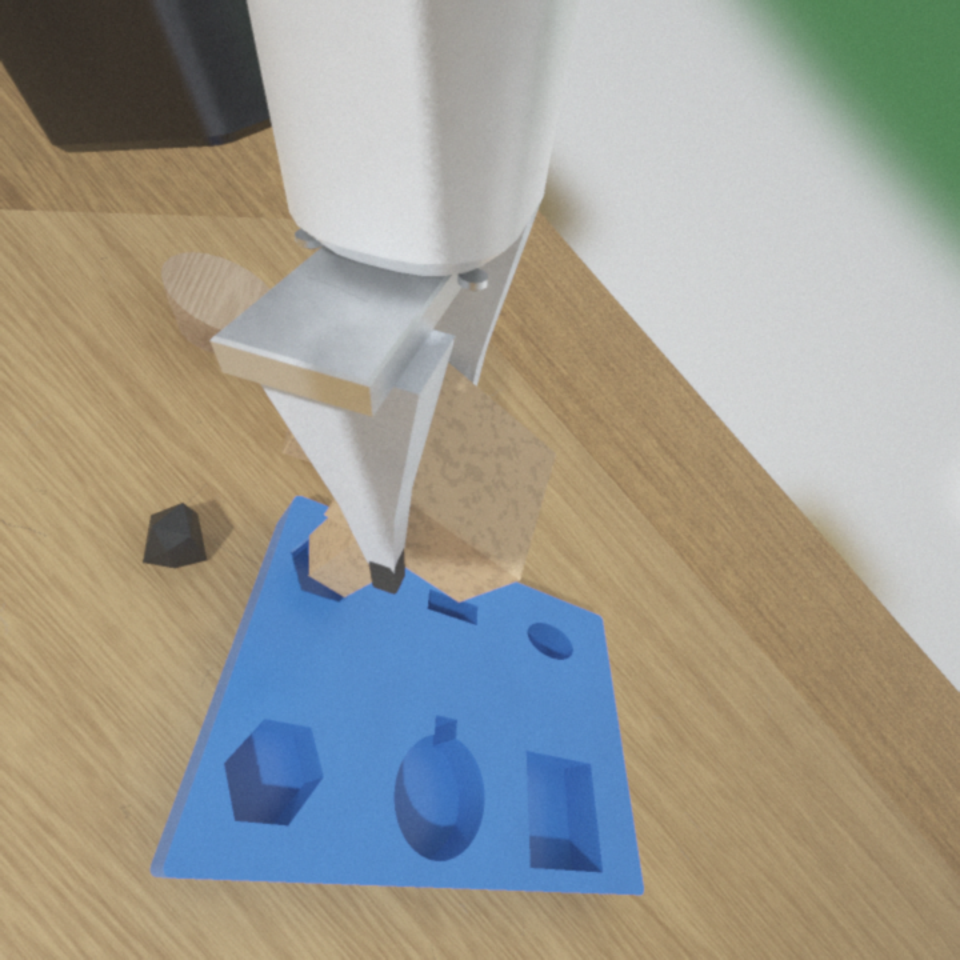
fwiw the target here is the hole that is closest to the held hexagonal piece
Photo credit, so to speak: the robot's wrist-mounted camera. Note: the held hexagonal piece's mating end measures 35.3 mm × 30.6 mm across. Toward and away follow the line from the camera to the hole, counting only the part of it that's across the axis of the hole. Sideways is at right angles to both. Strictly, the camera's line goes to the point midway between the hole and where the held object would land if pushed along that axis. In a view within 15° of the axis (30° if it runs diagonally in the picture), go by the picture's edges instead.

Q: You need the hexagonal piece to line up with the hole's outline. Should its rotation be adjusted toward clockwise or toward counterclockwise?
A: It should be adjusted toward counterclockwise.
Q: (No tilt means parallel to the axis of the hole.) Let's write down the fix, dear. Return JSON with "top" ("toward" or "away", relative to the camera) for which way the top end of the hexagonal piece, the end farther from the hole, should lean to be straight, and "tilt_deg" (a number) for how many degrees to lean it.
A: {"top": "away", "tilt_deg": 9}
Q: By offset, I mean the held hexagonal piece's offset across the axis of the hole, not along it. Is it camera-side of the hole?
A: Yes.
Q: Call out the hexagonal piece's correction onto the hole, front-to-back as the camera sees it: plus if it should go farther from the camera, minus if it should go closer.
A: +4.4 mm
